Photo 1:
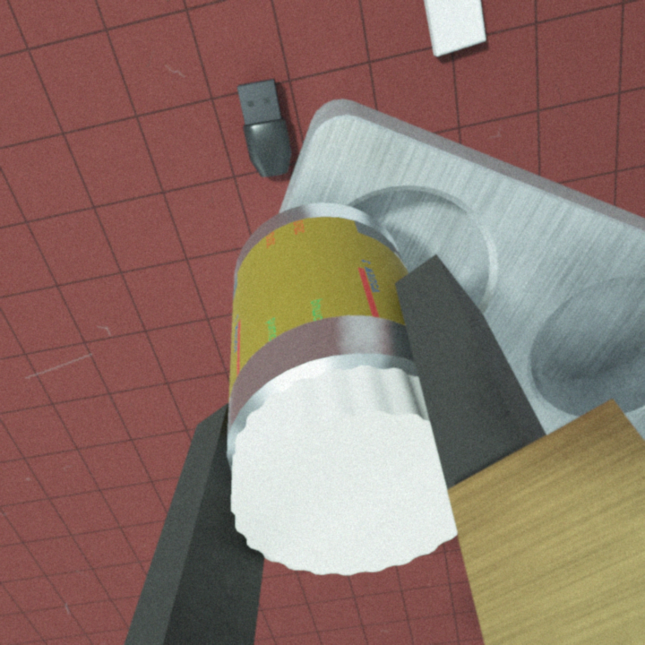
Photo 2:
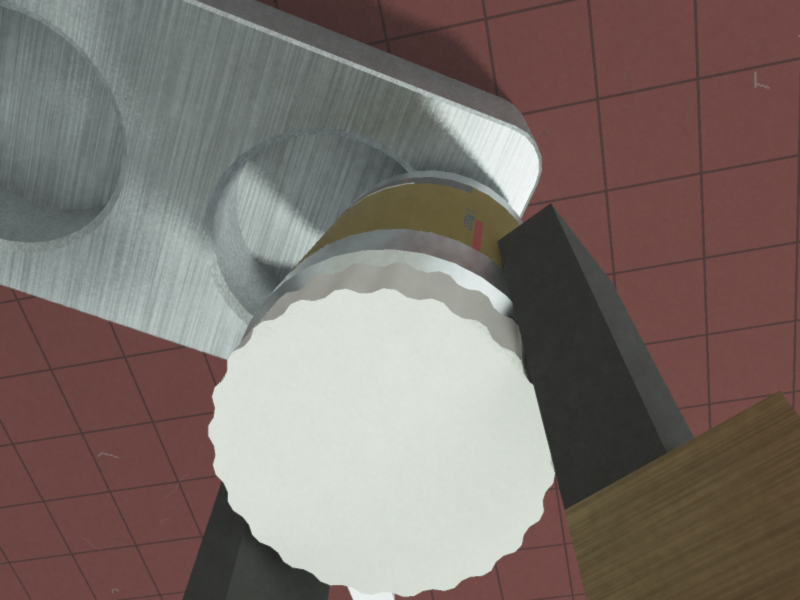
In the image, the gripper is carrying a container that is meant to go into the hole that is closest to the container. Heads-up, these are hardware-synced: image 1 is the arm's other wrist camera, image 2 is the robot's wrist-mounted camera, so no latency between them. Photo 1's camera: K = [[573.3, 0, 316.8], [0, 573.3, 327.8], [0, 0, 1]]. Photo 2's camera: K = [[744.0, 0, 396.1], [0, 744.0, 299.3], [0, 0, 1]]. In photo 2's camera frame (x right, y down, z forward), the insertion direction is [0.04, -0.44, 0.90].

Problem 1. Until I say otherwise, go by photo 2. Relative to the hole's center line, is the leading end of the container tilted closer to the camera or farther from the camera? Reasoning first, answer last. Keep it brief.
If it were straight, the container would be seen about 24° from end-on
It's seen about 18° from end-on
Its back end leans 24 - 18 = 6° closer to the camera, so its leading end points farther from the camera
Final answer: farther
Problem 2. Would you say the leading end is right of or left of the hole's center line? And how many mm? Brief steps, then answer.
Leading end at [430, 274], hole at [325, 250]
Gap along the axis ≈ 6.0 mm
Pushed straight in, it lands at [430, 264]
Its miss has a component of 106.6 px right
Scale that way ≈ 3.95 px/mm
Offset = 106.6 / 3.95 = 27.0 mm
Final answer: right, 27.0 mm
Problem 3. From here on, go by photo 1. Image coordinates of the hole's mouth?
[401, 280]
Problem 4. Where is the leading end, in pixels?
[318, 278]
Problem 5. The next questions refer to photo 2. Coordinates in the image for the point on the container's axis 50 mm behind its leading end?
[406, 356]
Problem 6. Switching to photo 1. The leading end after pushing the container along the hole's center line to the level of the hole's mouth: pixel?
[318, 270]
